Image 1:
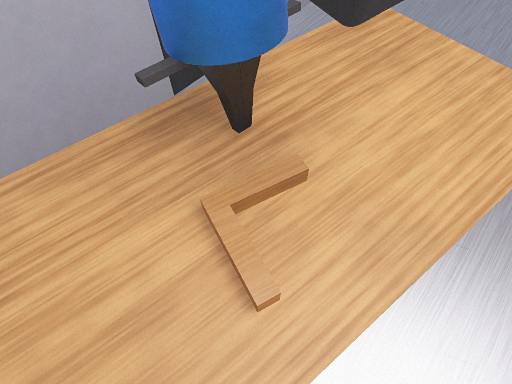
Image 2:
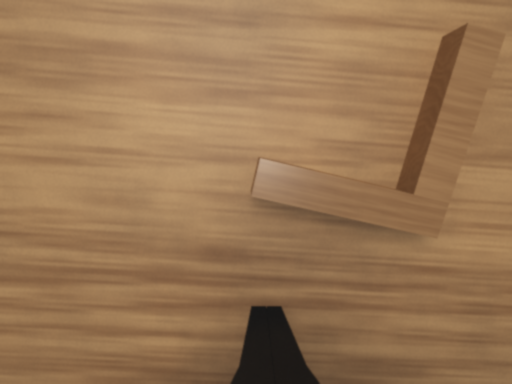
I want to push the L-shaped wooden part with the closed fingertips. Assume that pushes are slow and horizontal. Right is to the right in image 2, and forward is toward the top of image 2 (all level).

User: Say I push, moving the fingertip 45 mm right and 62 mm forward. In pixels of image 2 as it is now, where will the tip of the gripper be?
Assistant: [372, 176]

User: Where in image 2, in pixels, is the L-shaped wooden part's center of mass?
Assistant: [390, 161]

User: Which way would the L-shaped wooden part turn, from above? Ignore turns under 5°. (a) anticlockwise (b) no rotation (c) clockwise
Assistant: b
